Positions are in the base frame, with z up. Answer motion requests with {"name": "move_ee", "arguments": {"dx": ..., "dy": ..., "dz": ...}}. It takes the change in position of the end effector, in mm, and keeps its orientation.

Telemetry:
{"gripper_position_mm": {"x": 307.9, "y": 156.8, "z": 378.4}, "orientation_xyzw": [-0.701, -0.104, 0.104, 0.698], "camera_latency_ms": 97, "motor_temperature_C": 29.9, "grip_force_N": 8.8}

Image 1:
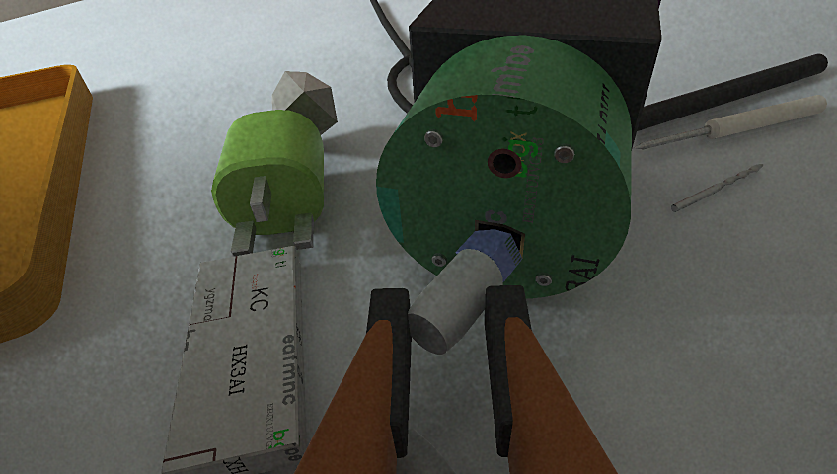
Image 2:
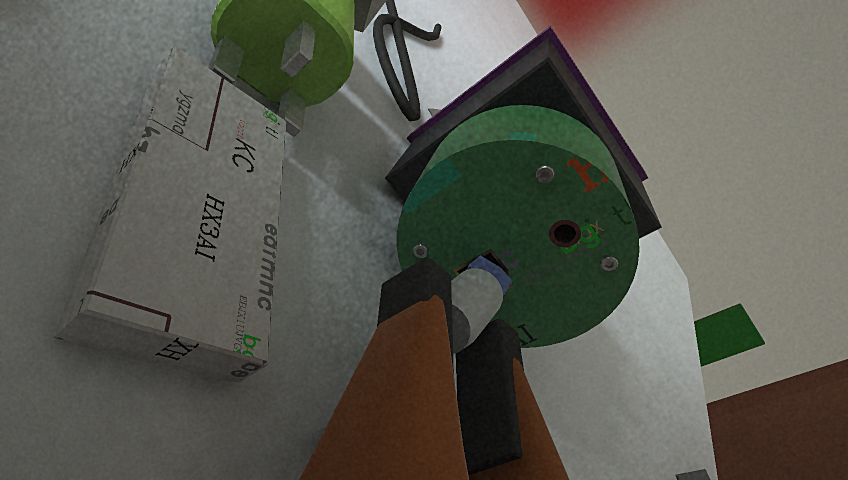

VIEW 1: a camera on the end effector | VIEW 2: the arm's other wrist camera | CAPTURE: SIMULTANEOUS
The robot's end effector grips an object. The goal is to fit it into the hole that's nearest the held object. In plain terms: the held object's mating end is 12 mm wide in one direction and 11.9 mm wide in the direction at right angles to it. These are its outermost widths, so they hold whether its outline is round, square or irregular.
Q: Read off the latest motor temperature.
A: 29.9 C
